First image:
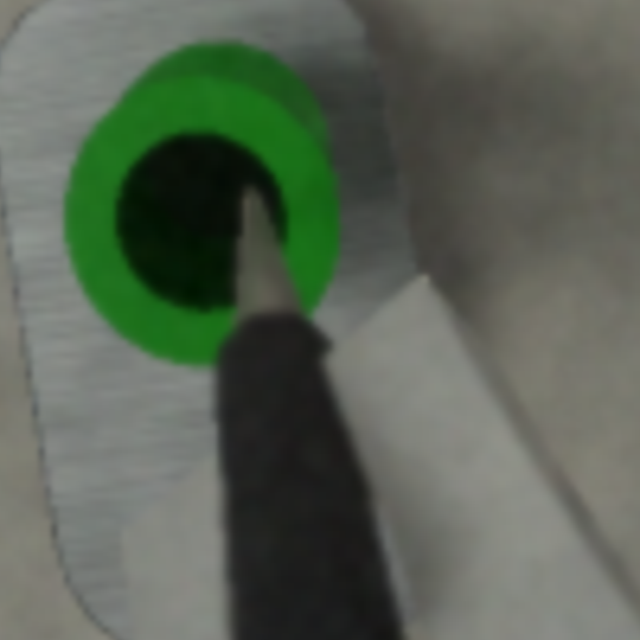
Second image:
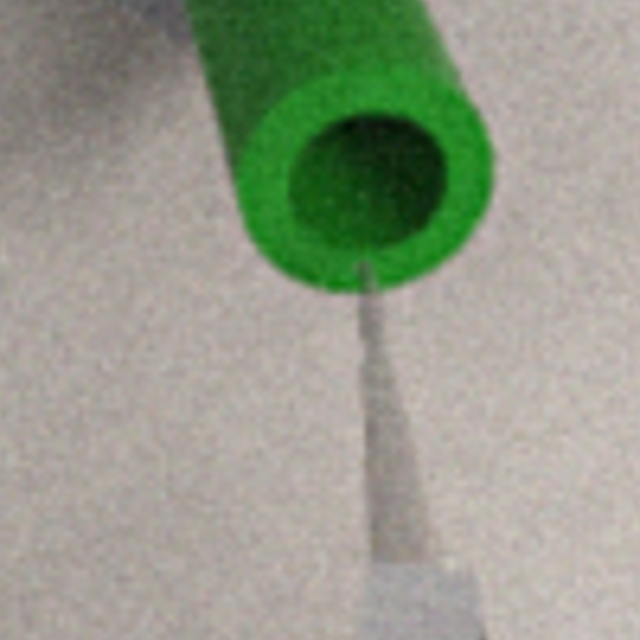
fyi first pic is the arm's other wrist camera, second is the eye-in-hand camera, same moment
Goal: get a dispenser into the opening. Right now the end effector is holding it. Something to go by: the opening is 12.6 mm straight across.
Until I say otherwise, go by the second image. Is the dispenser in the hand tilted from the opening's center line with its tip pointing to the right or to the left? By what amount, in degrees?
5° right

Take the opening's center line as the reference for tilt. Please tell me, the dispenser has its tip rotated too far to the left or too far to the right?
Too far to the right.

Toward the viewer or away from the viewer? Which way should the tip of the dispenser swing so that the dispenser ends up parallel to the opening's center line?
toward

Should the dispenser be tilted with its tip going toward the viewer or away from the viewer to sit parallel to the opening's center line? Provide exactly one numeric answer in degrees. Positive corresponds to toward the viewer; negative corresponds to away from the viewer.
4

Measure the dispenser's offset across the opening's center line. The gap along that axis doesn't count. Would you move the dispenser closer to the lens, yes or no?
Yes

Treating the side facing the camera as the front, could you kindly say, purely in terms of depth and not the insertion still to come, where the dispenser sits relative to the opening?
Behind it
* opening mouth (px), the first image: [201, 220]
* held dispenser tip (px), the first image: [252, 196]
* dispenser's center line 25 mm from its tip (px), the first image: [265, 286]
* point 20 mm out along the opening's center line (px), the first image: [190, 256]
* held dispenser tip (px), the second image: [363, 263]
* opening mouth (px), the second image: [368, 183]
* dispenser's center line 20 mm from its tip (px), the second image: [385, 407]
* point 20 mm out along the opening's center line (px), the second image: [422, 325]
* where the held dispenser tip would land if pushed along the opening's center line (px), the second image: [352, 233]
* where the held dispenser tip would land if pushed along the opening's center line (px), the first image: [253, 189]

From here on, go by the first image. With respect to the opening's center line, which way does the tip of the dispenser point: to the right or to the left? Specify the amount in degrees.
3° left

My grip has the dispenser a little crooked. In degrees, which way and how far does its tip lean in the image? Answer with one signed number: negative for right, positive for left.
3°
